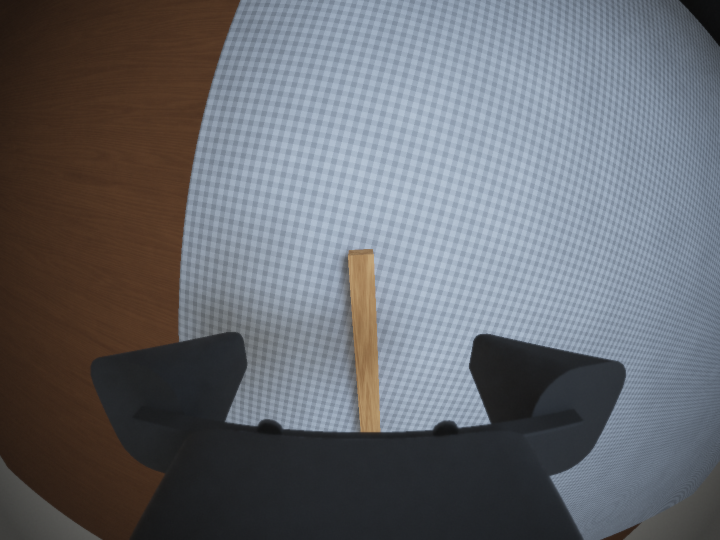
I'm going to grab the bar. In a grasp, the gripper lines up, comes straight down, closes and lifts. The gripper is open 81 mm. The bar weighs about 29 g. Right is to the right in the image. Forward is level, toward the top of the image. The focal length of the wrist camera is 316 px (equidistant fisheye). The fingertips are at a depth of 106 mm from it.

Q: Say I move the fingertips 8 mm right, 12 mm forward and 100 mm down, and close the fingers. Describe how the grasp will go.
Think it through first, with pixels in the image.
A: Open fingertips: [307, 256] and [434, 257]
Their height above the table: 22 mm
Way in: clear.
Between the pads: nothing. They close 4 mm short of it.
Answer: The fingers miss it, and close on air.

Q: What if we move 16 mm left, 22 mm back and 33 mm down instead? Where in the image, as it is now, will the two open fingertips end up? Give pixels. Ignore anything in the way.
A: [243, 355] and [410, 359]

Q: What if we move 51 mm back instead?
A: [266, 448] and [450, 449]

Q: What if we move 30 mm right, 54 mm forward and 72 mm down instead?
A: [338, 188] and [486, 194]

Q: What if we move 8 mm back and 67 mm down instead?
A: [286, 304] and [431, 306]
